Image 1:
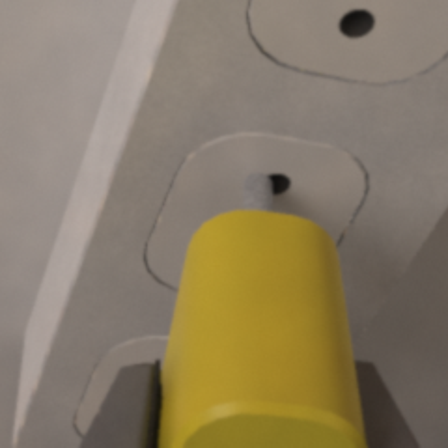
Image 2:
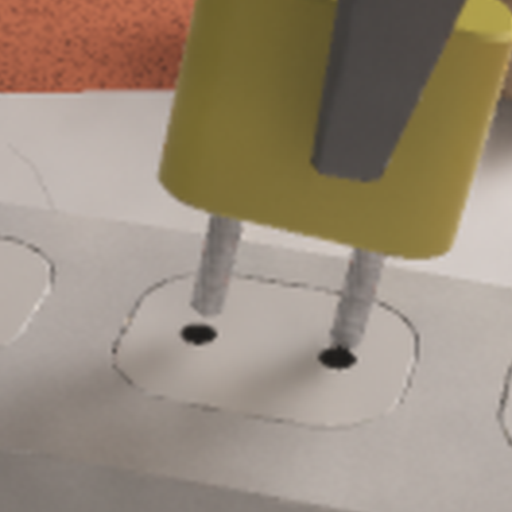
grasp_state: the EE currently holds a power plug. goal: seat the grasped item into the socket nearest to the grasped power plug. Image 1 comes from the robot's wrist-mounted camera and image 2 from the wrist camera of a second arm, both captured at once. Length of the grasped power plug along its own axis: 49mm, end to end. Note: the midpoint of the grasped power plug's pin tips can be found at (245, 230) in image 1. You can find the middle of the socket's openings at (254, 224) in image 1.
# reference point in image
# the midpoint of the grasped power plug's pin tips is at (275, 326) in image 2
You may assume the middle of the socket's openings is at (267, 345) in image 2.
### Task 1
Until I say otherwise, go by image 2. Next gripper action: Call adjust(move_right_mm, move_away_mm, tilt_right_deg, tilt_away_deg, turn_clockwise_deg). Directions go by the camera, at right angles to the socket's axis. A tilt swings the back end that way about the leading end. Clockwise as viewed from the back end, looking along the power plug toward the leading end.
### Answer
adjust(-0.9, -1.8, -9, -7, 8)

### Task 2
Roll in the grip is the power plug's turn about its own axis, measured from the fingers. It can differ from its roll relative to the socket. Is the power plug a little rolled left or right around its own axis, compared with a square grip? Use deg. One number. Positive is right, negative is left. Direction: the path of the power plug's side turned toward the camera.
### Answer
-11
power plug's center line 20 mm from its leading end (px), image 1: (246, 326)
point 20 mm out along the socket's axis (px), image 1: (269, 333)
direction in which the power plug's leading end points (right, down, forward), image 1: [-0.02, -0.43, 0.90]
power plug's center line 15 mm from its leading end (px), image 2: (300, 227)
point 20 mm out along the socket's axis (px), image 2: (275, 218)
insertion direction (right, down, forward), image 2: [-0.06, 0.72, 0.69]
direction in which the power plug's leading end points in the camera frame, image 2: [-0.23, 0.77, 0.59]
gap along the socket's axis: 0.0020 m
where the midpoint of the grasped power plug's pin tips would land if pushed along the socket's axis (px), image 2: (274, 338)
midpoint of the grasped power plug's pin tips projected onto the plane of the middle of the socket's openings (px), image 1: (244, 220)

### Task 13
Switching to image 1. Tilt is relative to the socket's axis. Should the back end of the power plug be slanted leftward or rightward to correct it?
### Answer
It should be slanted rightward.

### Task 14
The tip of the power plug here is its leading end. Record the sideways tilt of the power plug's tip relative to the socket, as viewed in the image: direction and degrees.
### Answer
Right, 4°

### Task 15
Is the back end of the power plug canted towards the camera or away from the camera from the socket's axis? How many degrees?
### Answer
towards, 11°

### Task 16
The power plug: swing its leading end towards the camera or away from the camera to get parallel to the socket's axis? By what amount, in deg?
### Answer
towards, 11°

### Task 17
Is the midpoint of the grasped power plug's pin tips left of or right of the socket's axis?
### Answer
left

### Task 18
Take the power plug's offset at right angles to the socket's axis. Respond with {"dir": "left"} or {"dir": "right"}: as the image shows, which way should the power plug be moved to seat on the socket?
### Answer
{"dir": "right"}
